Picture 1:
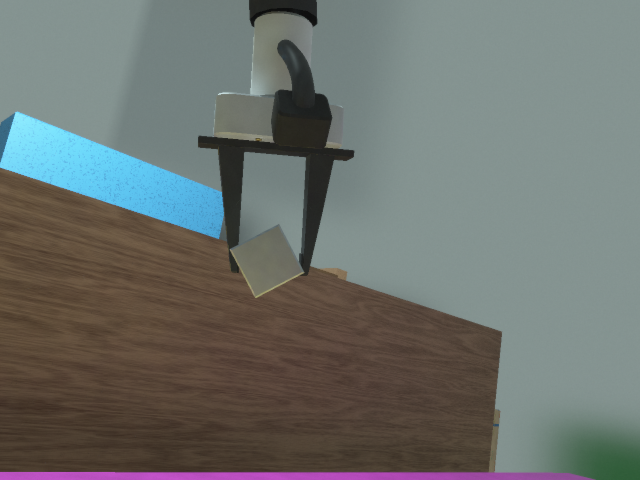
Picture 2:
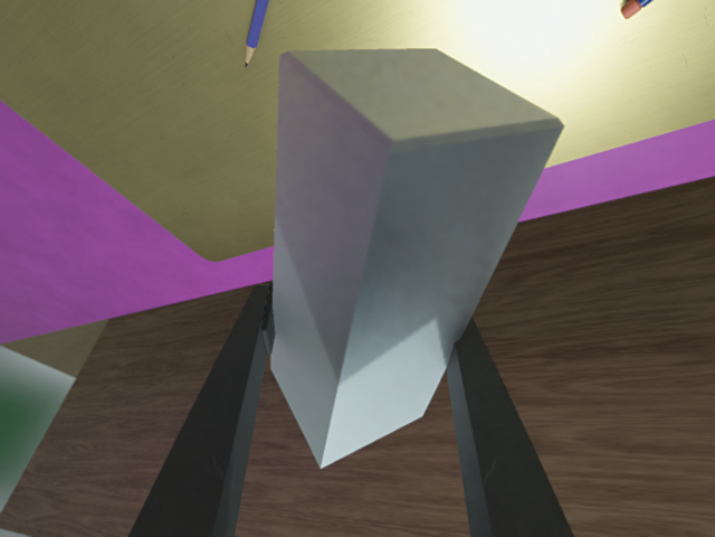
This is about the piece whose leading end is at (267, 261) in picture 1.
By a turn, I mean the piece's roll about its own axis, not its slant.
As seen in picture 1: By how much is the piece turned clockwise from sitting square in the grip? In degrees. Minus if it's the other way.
-31.0
